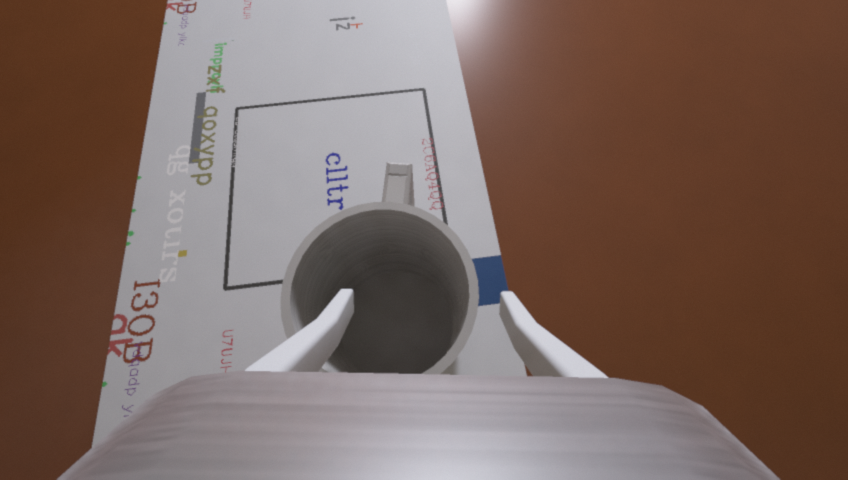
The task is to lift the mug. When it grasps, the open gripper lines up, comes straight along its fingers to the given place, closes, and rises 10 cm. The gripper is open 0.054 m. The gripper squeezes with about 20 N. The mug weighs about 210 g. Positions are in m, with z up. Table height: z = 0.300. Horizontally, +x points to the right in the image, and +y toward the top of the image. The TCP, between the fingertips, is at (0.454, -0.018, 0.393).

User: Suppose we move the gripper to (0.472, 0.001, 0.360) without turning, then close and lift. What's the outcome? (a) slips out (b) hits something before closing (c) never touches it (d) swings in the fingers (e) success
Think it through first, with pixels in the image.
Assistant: Open fingertips: (407, 277) and (522, 279)
Their height above the table: 0.060 m
Way in: clear.
The fingers overlap it by 0.044 m from their tips.
Width at the pads: 0.008 m
Once gripped, the pads press on it about 15° from head-on.
Weight: about 210 g
Center of mass: (393, 302)
The pads can hold that.
Answer: e

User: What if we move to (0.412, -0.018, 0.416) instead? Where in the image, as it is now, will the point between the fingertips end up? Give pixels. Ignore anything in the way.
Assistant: (293, 288)

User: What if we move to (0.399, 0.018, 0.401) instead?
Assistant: (285, 207)
